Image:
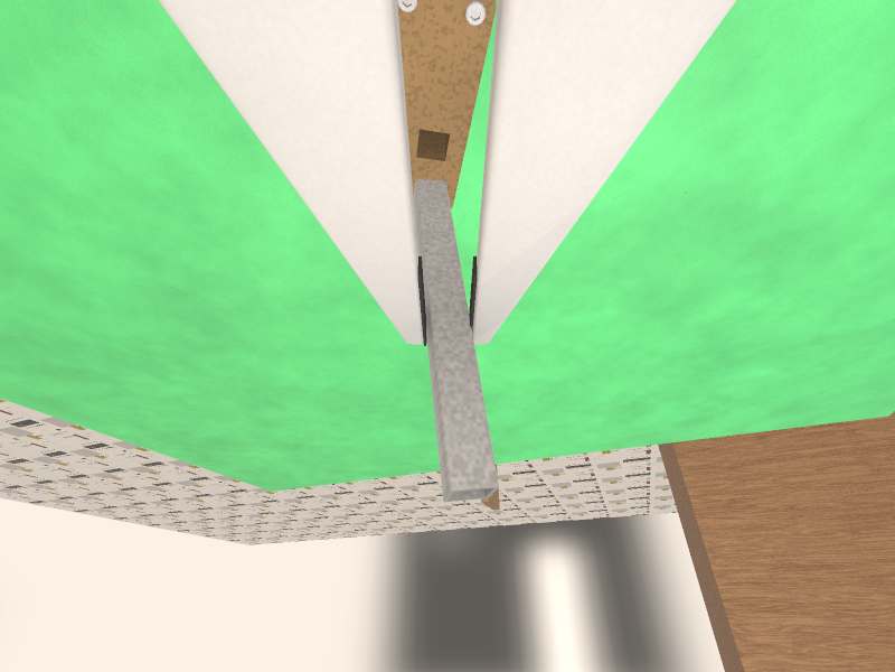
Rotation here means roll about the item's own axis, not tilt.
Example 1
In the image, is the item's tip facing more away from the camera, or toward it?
away
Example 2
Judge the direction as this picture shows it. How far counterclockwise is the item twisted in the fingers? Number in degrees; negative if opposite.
-8
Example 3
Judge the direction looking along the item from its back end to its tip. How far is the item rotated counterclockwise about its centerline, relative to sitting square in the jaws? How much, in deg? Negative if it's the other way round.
-8
